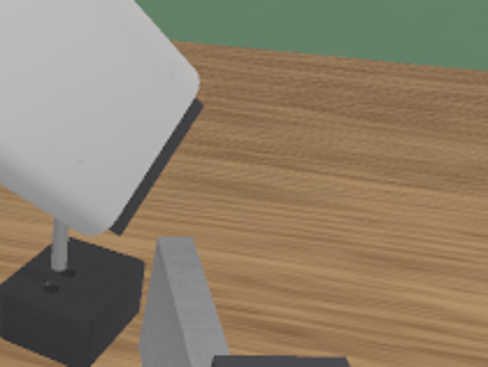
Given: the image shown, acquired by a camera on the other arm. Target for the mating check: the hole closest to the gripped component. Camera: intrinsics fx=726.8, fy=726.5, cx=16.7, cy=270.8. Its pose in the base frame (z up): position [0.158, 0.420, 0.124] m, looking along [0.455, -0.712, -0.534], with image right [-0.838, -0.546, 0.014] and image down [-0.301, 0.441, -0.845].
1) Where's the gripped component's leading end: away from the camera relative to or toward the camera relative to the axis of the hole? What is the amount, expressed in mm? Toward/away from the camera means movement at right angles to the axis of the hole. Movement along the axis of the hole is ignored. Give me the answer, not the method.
away, 2.3 mm

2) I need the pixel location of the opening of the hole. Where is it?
(51, 287)

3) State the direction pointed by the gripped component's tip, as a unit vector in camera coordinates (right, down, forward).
[-0.01, 0.84, 0.54]

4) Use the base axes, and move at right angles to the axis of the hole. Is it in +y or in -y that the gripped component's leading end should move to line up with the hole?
+y

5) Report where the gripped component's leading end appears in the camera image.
(58, 266)

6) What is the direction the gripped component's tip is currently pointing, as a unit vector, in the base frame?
[0.00, 0.00, -1.00]

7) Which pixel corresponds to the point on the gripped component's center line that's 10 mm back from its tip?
(60, 234)

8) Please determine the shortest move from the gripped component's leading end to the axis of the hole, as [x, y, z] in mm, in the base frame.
[0.4, 2.9, 0.0]

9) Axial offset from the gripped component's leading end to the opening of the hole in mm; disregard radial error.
5.4 mm

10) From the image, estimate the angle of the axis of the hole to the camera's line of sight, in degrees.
57°

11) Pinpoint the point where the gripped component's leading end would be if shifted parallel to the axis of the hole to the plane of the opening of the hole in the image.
(57, 283)
